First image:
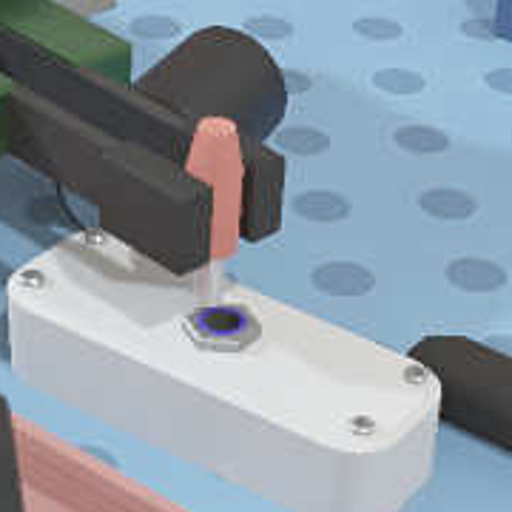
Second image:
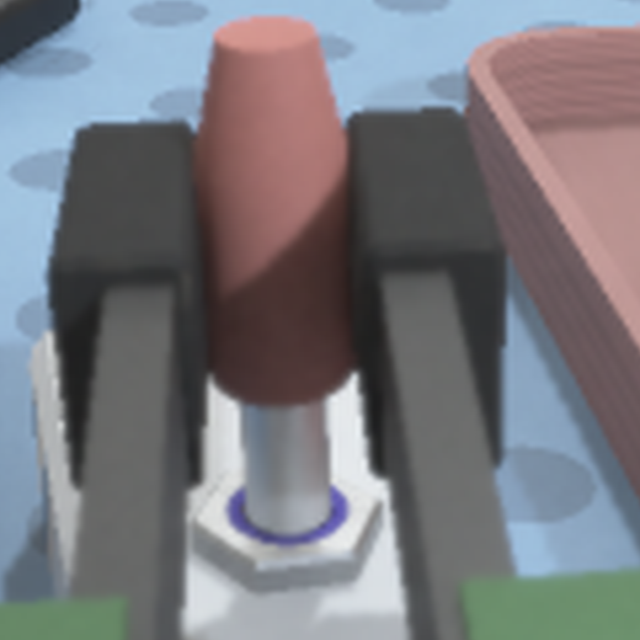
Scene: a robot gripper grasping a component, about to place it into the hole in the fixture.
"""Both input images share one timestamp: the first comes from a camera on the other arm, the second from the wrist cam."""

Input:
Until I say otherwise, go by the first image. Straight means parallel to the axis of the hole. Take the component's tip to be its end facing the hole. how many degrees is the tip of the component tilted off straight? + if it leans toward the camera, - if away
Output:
+2°
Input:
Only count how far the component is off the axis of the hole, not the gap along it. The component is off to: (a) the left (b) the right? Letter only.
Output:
a
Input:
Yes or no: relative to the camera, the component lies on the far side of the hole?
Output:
Yes
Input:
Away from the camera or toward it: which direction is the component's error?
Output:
Away from the camera.
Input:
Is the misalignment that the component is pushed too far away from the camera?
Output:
Yes
